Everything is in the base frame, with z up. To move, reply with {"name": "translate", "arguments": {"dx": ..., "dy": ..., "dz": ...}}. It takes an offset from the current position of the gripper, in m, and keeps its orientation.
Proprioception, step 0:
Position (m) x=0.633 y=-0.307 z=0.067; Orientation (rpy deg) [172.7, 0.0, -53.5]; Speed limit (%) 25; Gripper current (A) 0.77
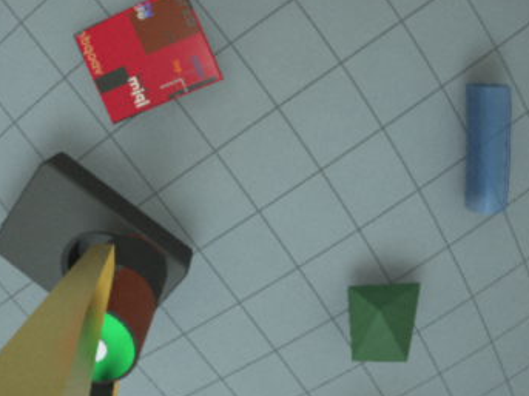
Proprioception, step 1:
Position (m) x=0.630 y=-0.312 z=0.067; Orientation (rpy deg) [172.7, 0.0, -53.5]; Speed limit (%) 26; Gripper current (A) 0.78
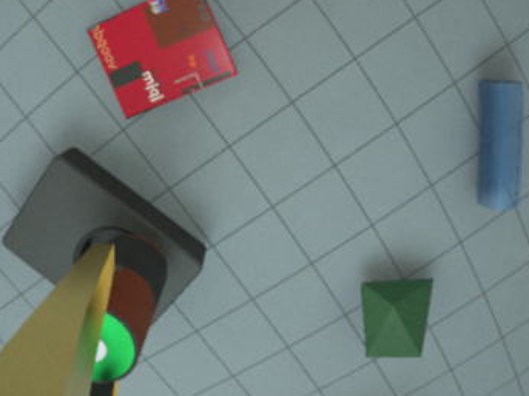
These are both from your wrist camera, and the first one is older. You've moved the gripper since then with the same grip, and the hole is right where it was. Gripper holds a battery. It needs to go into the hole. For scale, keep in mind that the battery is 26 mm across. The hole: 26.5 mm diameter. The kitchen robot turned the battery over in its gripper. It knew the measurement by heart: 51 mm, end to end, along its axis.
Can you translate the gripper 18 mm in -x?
{"name": "translate", "arguments": {"dx": -0.018, "dy": 0.000, "dz": 0.000}}
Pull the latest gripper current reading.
0.78 A
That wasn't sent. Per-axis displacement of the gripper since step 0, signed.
x=-0.003 y=-0.005 z=0.000
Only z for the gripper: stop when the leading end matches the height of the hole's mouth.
{"name": "translate", "arguments": {"dx": 0.000, "dy": 0.000, "dz": 0.000}}
